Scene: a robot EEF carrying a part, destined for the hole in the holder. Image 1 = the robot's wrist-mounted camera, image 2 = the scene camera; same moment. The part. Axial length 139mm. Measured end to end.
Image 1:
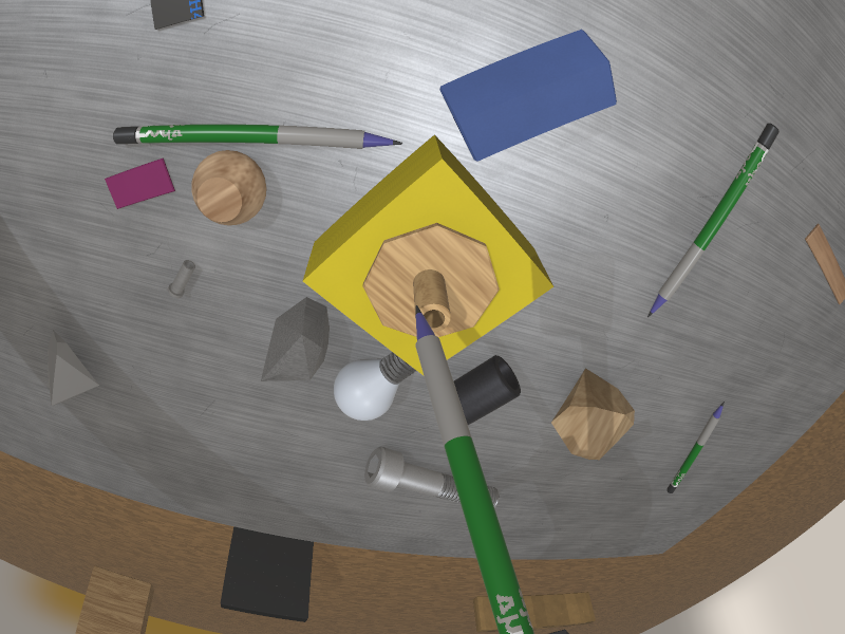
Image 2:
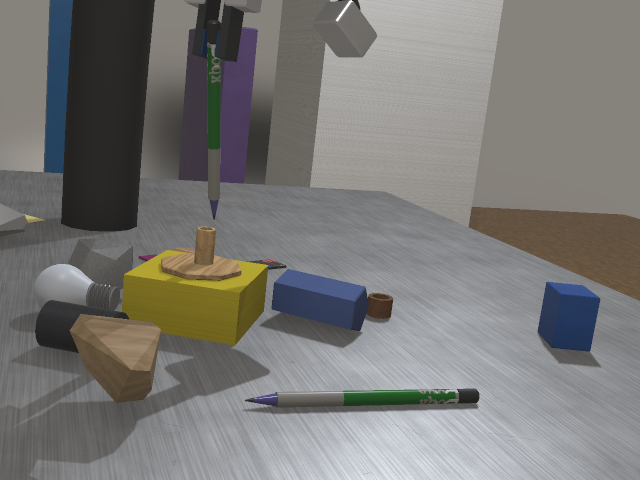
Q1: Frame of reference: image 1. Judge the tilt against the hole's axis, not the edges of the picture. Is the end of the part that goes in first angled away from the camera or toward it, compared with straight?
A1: toward
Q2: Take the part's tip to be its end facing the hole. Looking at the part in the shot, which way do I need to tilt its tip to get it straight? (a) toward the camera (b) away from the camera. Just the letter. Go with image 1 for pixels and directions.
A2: b
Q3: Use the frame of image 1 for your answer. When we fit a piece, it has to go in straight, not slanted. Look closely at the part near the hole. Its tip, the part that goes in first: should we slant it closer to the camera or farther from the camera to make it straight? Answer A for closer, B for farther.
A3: B
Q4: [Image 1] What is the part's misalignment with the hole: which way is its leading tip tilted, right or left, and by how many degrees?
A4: Left, 9 degrees
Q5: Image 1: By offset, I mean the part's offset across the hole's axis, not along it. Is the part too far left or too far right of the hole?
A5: left
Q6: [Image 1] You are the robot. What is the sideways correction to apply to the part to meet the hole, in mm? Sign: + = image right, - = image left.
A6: +6 mm
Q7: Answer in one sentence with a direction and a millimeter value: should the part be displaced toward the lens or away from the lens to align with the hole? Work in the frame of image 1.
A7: It should be displaced 10 mm away from the lens.
